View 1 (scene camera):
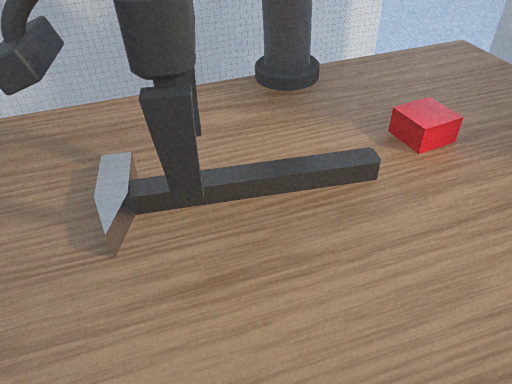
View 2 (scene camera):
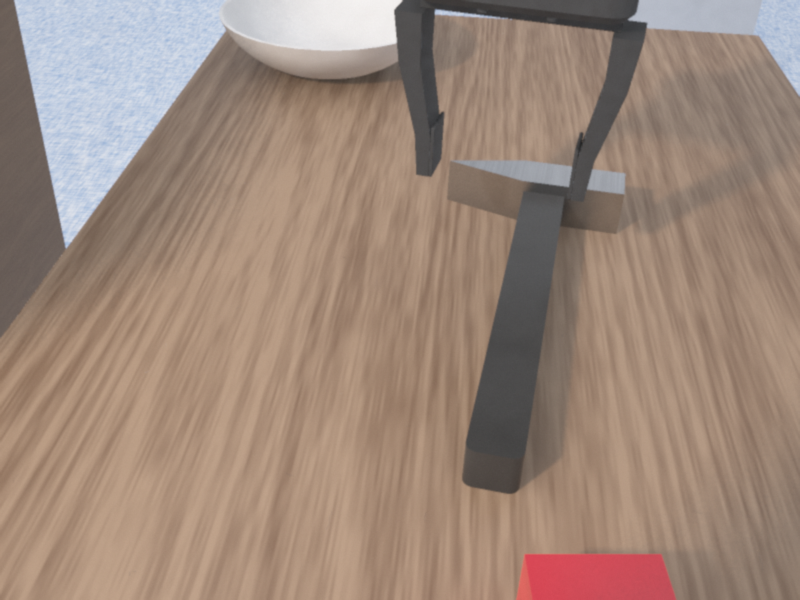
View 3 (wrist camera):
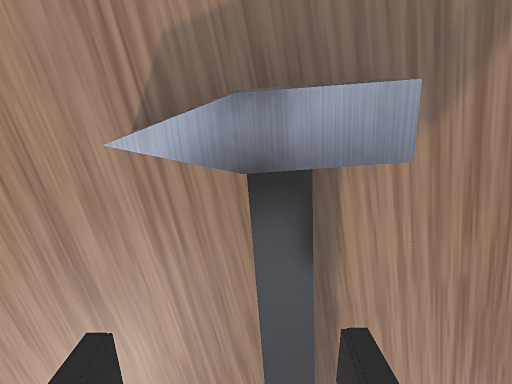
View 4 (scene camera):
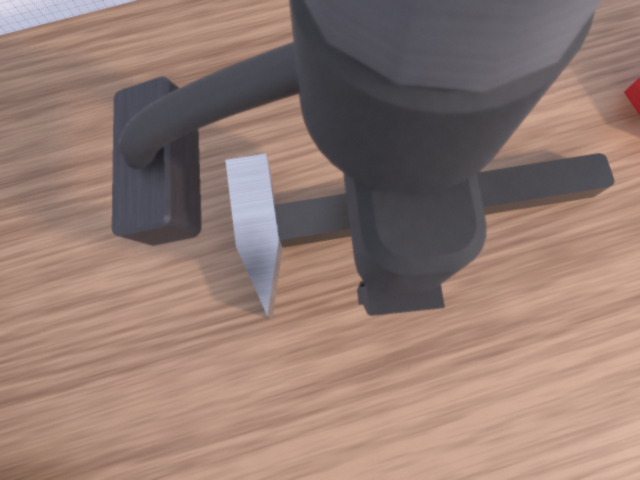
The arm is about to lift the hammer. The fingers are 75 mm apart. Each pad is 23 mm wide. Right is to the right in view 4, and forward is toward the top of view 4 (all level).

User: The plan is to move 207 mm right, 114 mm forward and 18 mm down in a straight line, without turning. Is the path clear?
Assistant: Yes
